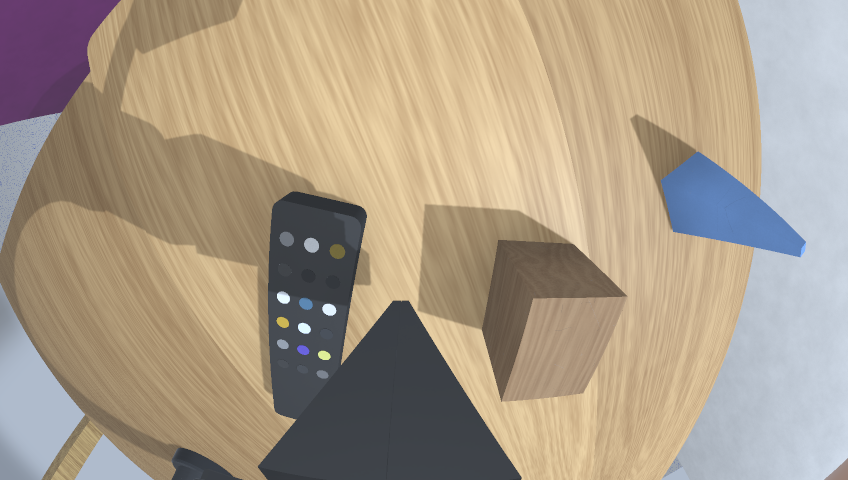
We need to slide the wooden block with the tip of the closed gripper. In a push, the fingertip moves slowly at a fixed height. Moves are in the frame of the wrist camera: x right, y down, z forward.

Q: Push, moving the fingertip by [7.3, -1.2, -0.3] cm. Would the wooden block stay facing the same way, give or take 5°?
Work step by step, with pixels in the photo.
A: The push goes from [401, 315] to [564, 285].
In the photo, it goes mostly right.
The center of mass is at [543, 317].
The push's line passes above the center of mass.
Pushing right, above the center of mass, turns it clockwise.
Answer: No

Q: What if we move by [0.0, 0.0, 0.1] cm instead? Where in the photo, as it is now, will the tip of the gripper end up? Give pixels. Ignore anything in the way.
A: [401, 315]

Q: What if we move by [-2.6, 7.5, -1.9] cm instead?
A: [346, 471]

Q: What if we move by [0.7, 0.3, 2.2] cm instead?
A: [418, 310]
